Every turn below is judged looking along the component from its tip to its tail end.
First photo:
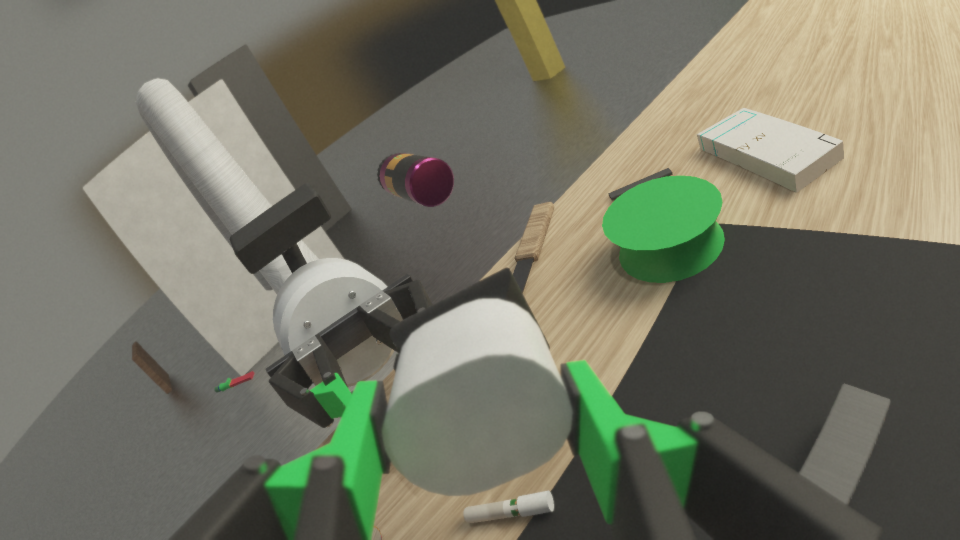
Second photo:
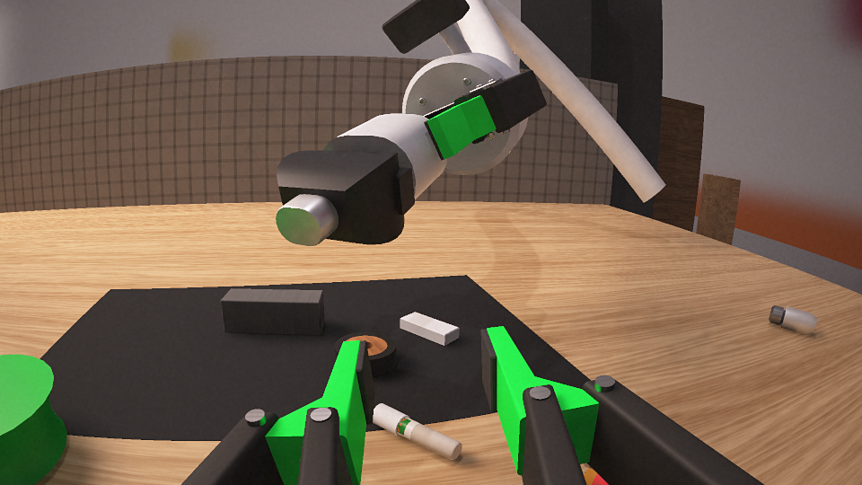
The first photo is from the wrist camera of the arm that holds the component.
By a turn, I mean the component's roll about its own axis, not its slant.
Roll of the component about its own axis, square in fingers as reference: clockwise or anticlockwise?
Clockwise
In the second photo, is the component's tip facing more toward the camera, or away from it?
Toward
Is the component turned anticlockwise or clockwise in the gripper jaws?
Clockwise
